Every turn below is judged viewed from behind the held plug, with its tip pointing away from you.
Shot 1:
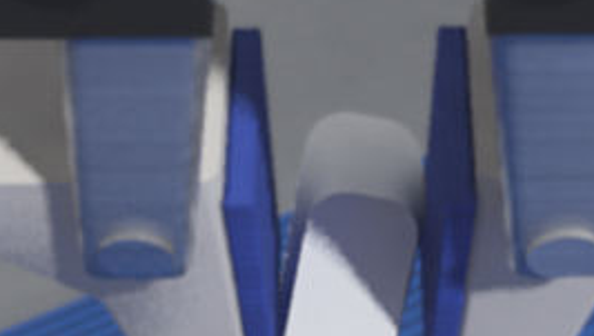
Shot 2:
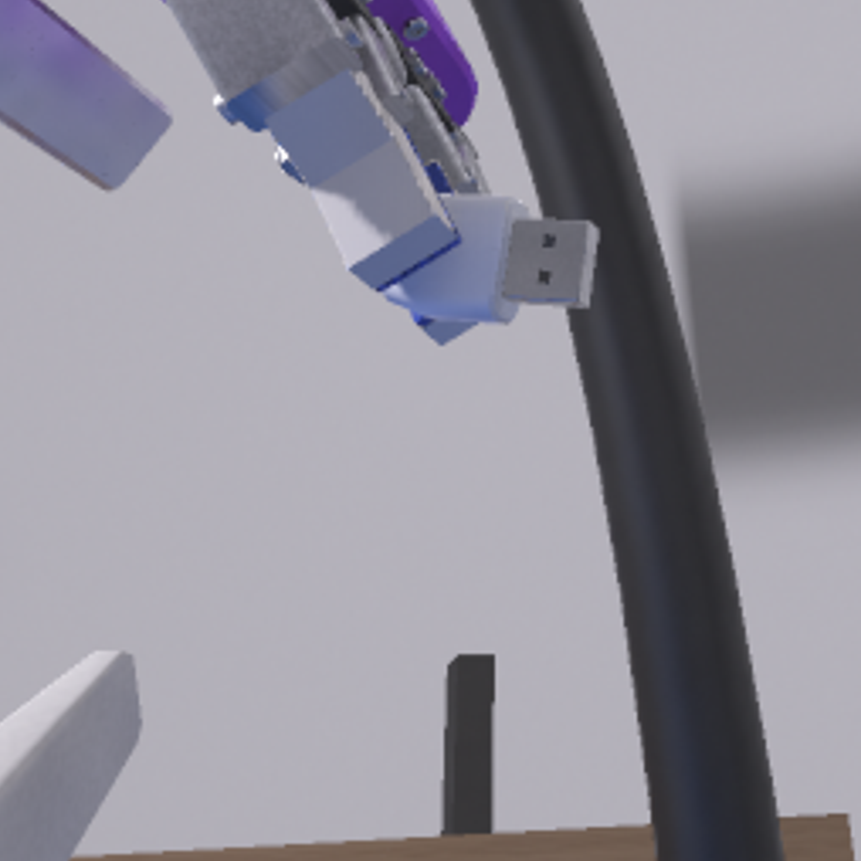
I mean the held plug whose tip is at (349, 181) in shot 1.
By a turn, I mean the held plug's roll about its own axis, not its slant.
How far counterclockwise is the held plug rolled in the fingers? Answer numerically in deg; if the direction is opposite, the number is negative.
-11
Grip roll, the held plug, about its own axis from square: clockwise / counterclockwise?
Clockwise
